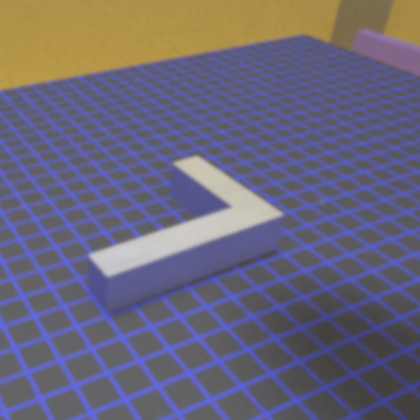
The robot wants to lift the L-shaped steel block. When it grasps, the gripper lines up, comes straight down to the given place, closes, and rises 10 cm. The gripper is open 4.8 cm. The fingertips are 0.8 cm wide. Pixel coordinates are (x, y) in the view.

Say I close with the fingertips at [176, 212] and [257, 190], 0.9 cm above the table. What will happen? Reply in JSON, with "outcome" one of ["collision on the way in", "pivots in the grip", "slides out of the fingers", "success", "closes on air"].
{"outcome": "success"}
